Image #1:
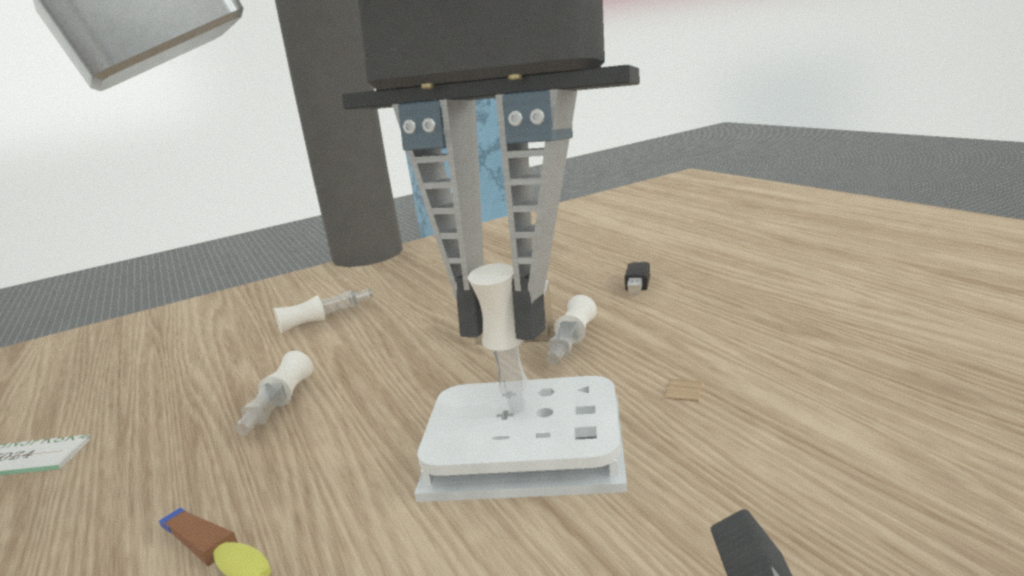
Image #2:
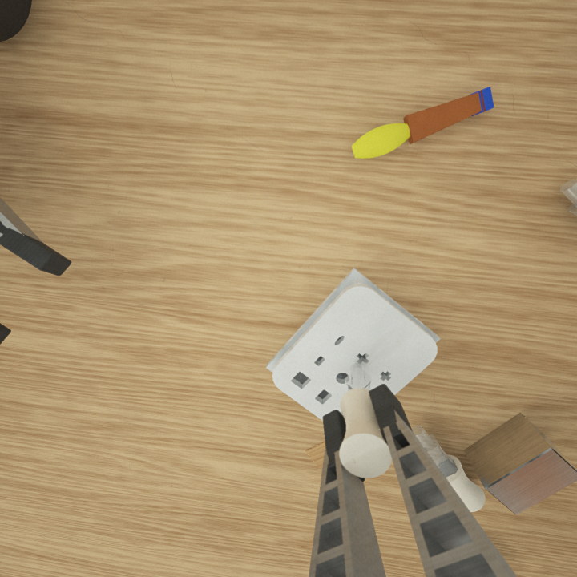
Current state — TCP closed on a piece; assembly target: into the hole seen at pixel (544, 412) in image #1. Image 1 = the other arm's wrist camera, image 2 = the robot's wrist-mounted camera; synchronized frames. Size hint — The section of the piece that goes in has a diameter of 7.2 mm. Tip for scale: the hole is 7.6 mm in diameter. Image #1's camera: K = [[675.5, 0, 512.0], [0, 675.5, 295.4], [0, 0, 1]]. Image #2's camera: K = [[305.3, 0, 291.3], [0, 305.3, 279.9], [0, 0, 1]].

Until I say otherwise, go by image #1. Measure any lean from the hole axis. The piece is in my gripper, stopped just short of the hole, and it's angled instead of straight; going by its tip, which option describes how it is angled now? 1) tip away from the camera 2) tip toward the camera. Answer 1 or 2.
1

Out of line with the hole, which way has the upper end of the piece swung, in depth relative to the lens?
Toward the lens

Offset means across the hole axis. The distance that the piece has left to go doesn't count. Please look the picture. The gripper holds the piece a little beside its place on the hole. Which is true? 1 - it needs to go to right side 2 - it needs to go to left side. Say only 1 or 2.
1

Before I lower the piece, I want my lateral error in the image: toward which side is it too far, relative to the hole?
The left.

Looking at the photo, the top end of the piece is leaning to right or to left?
left

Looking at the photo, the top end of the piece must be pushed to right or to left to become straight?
right

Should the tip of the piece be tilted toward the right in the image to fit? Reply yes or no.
no

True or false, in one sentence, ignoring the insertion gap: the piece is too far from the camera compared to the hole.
True, it is too far from the camera.

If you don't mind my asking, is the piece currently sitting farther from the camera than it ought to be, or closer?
farther

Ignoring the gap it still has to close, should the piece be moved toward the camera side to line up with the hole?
Yes
